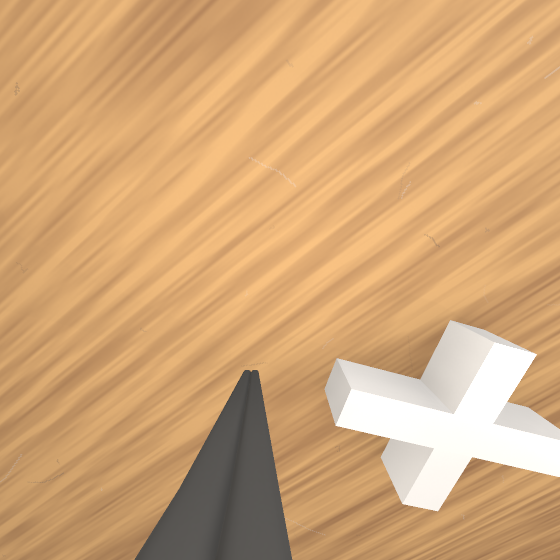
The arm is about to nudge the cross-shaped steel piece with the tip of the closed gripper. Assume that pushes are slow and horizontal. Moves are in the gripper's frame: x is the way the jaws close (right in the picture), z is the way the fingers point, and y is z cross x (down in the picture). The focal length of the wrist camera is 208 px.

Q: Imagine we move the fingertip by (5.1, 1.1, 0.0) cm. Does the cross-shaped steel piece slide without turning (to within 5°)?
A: Yes.

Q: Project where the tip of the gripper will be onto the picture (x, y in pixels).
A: (372, 404)

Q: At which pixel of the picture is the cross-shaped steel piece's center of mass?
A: (444, 415)
